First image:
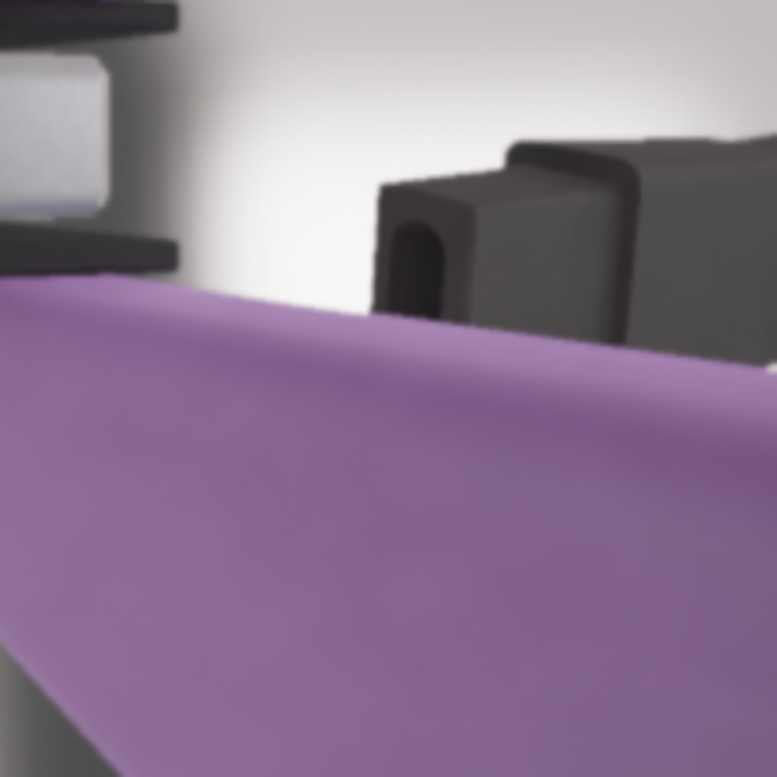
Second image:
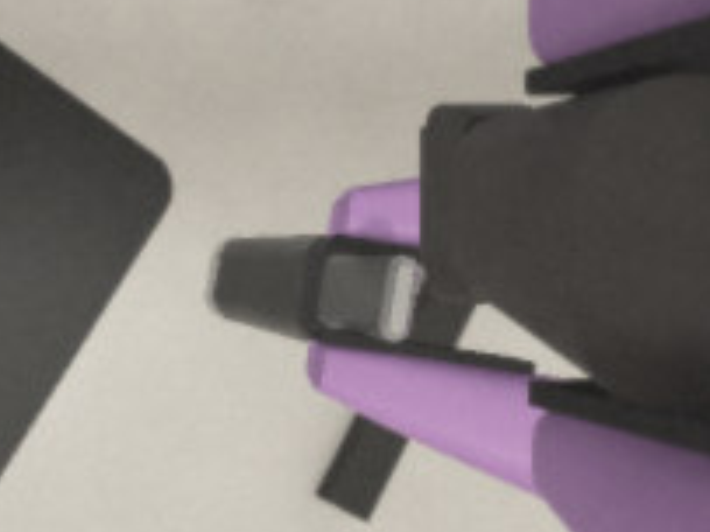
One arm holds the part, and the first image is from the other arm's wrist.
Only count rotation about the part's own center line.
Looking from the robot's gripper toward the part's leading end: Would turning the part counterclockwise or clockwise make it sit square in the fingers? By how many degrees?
0.2° counterclockwise
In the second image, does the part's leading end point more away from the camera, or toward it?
Away
